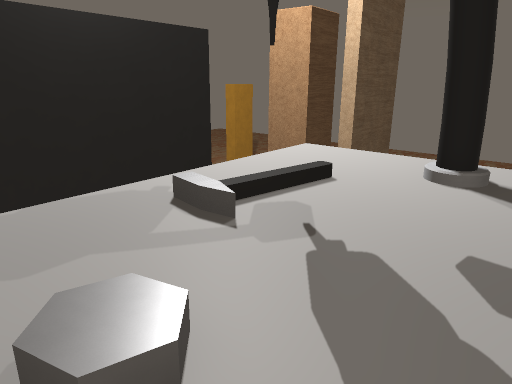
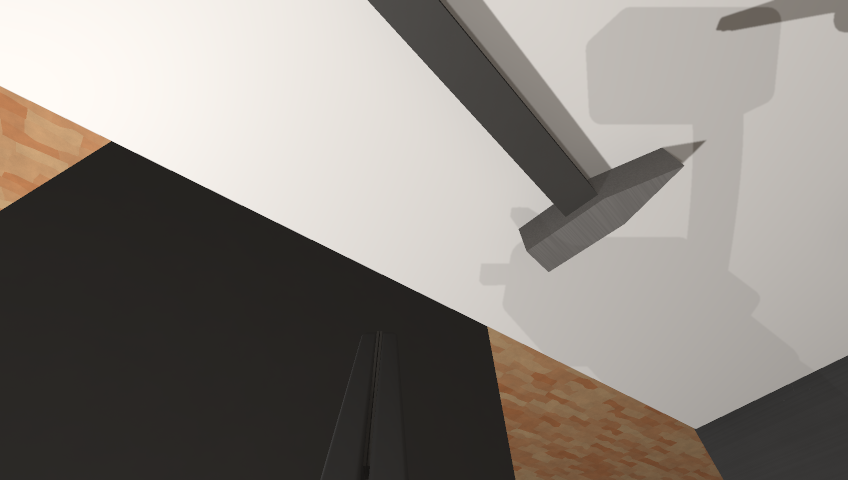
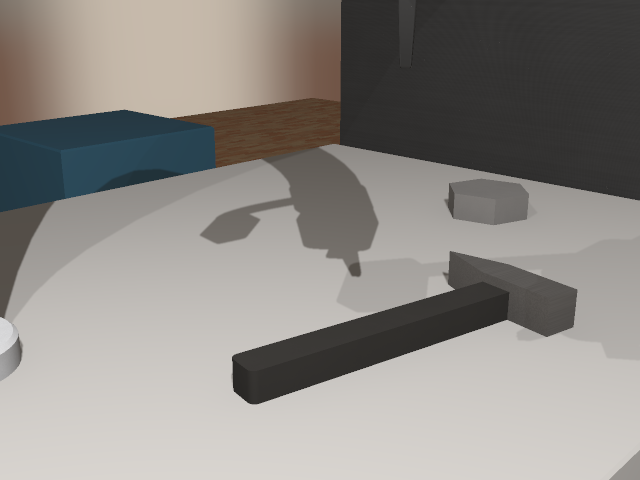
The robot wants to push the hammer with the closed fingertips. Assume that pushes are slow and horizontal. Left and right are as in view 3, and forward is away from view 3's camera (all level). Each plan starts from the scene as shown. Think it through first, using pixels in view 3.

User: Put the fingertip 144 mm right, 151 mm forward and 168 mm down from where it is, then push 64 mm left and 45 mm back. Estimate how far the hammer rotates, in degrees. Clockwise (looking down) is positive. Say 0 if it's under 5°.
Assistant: Center of mass: (499, 297)
Path: (562, 266) to (493, 287)
The line of the push goes through the center of mass.
That leaves almost no lever to turn it.
Answer: 0

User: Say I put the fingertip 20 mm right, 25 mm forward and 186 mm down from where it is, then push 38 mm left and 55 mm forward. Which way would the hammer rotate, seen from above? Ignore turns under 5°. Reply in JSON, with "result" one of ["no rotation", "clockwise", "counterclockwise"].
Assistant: Center of mass: (499, 297)
Path: (423, 360) to (359, 325)
Looking along the push, its line passes 104 mm left of the center of mass.
Pushing on the left turns it clockwise.
Answer: {"result": "clockwise"}

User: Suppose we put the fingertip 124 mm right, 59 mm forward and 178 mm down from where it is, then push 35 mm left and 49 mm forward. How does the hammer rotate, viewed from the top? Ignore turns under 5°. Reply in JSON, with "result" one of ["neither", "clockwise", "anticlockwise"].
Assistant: Center of mass: (499, 297)
Path: (571, 327) to (503, 299)
Looking along the push, its line passes 1 mm right of the center of mass.
That leaves almost no lever to turn it.
Answer: {"result": "neither"}

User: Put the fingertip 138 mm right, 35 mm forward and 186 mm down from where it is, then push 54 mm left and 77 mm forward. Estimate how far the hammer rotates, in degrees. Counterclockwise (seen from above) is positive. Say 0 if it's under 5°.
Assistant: Center of mass: (499, 297)
Path: (602, 353) to (493, 307)
Looking along the push, its line passes 1 mm left of the center of mass.
That leaves almost no lever to turn it.
Answer: 0
